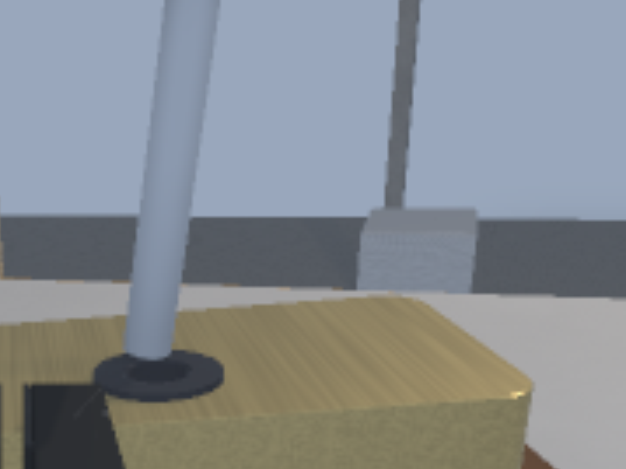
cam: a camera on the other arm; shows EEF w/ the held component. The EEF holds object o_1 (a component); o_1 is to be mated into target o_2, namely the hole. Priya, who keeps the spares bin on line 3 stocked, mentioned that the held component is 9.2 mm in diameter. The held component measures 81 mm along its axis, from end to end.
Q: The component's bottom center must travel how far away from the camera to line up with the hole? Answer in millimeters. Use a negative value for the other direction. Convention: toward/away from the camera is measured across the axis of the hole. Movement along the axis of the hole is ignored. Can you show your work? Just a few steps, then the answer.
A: Bottom at [146, 351], hole at [157, 370]
Gap along the axis ≈ 0.7 mm
Pushed straight in, it lands at [146, 355]
Its miss has a component of 15.4 px farther from the camera
Scale that way ≈ 1.8 px/mm
Offset = 15.4 / 1.8 = 8.6 mm
Answer: -8.6
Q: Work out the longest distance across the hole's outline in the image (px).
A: 63 px
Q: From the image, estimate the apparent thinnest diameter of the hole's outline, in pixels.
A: 22 px
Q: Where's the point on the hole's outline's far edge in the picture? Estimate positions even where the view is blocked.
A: [157, 360]
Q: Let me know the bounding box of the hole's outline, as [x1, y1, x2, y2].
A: [126, 360, 189, 381]
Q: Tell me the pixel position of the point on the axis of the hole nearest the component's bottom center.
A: [157, 366]
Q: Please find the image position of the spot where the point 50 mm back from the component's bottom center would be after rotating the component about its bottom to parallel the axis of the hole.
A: [141, 74]
